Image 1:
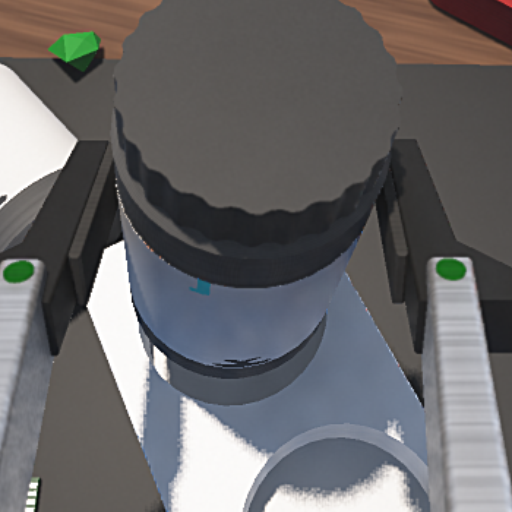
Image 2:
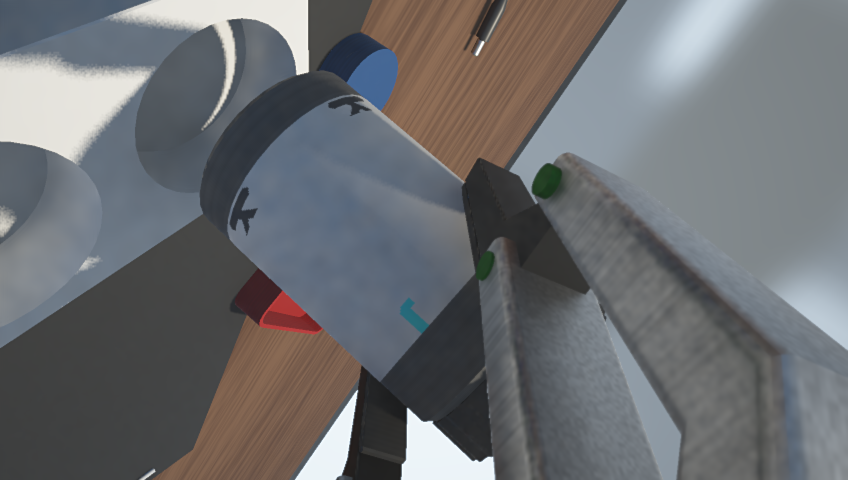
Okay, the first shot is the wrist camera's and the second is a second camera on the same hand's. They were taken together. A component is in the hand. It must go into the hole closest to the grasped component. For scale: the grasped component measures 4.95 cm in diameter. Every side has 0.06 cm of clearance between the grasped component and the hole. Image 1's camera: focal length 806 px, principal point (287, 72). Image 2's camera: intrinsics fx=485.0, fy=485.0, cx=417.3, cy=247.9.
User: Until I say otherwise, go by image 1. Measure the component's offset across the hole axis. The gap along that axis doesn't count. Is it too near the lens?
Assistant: No
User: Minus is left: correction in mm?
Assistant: -0.7 mm
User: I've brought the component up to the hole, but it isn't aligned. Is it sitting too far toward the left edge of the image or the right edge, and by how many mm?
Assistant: The right edge, 0.7 mm
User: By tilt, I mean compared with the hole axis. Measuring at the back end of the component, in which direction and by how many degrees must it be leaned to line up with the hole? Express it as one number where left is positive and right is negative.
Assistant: +6.9°
